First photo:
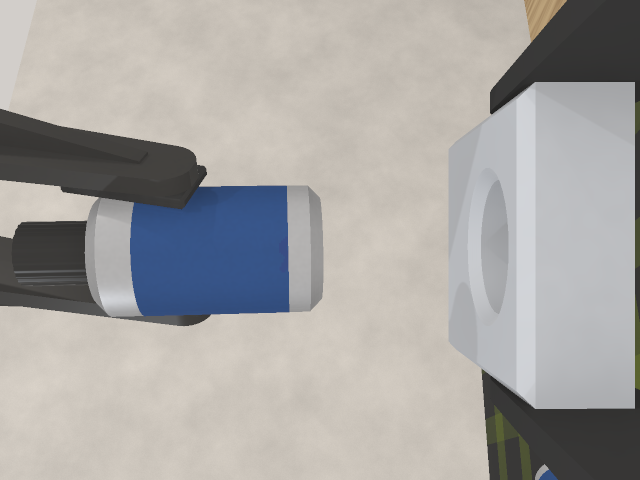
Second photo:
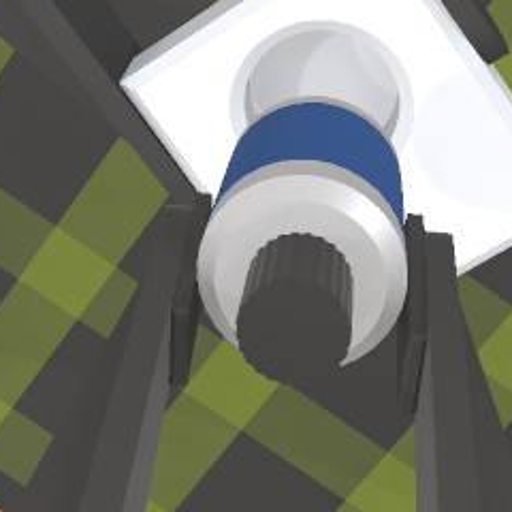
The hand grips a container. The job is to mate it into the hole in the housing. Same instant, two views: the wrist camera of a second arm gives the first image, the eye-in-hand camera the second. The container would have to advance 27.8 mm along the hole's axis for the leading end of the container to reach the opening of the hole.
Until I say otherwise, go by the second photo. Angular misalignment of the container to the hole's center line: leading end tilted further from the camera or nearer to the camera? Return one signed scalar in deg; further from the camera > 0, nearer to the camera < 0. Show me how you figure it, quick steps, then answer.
If it were straight, the container would be seen about 20° from end-on
It's seen about 18° from end-on
Its tail end leans 20 - 18 = 2° nearer to the camera, so its leading end points further from the camera
Answer: 2
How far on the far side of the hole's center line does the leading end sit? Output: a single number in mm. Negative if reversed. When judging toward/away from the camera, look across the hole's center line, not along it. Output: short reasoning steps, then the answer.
The second photo: leading end at (314, 173), hole at (321, 109)
The first photo: leading end at (320, 248), hole at (485, 246)
Let g be the gap along the axis, d the offset away from the second photo's camera, and s the offset to the right in the second photo
s ≈ -0.1 mm
In the second photo it looks 8.1 mm out along the axis: 0.3 g + 0.95 d = 8.1
In the first photo it looks 26.9 mm out along the axis: 0.97 g + 0.2 d + 0.15 s = 26.9
Solving: g = 27.8 mm, d = -0.3 mm
Answer: -0.3
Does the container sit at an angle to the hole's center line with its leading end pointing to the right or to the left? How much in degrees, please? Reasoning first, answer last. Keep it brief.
Leading end at (314, 173)
30 mm back along its center line: (302, 260)
If it were straight, that would be at (306, 275)
The difference has a component of 4.6 px to the left
At about 9.77 px/mm, that's 4.6 / 9.77 = 0.5 mm
Its tail end leans asin(0.5 / 30) = 1° that way, so its leading end points to the right
Answer: Right, 1°
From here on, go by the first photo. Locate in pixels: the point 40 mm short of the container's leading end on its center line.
(75, 253)
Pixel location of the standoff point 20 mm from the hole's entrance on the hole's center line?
(367, 246)
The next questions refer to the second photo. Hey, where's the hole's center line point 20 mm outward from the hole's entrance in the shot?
(317, 155)
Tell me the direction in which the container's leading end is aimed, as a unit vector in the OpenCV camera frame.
[0.15, -0.24, 0.96]
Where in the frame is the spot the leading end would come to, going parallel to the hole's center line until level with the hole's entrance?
(320, 106)
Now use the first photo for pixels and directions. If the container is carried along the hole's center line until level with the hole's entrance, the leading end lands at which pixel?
(486, 248)
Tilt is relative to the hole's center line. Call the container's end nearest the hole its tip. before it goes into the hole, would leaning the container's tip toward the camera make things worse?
no
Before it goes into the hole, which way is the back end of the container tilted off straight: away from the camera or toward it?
The back end is tilted 3° toward the camera.
